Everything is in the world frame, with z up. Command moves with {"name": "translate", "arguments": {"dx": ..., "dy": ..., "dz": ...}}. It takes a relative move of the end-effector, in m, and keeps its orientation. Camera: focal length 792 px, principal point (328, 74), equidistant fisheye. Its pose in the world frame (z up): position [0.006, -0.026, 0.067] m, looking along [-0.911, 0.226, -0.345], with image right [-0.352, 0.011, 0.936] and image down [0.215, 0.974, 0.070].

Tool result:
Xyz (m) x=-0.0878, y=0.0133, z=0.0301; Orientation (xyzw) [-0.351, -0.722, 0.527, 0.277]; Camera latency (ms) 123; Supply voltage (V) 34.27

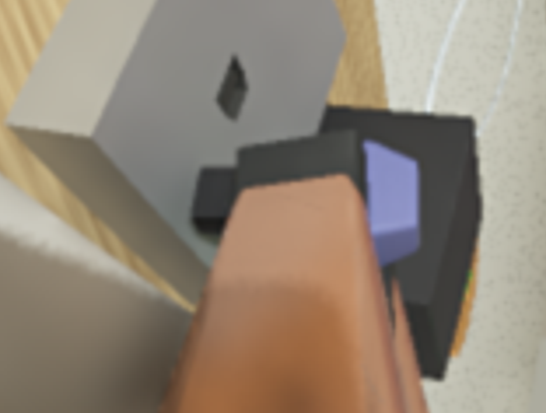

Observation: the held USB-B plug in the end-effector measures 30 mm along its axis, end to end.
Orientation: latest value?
[-0.351, -0.722, 0.527, 0.277]
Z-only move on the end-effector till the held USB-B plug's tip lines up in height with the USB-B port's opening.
{"name": "translate", "arguments": {"dx": 0.0000, "dy": 0.0000, "dz": -0.0010}}
